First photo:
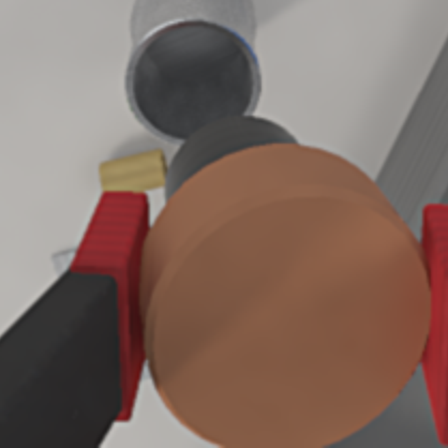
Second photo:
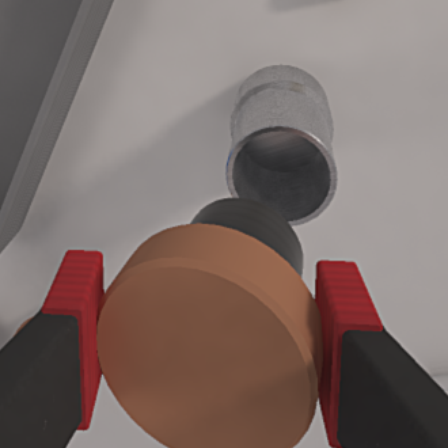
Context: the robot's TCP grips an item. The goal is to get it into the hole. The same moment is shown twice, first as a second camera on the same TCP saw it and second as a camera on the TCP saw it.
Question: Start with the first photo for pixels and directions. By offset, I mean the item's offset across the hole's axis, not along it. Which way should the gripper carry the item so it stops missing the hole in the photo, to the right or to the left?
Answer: It should carry it to the left.
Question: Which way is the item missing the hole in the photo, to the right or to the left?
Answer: It's missing it to the right.
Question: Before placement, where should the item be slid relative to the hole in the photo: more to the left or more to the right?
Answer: It should be slid more to the left.
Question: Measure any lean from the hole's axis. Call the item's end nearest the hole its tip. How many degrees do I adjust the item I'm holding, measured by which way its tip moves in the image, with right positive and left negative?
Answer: 9°
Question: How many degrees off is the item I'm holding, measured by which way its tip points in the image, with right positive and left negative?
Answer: -9°
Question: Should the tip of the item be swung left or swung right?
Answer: It should be swung right.
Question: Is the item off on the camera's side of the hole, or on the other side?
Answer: the other side
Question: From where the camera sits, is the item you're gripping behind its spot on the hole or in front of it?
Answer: Behind
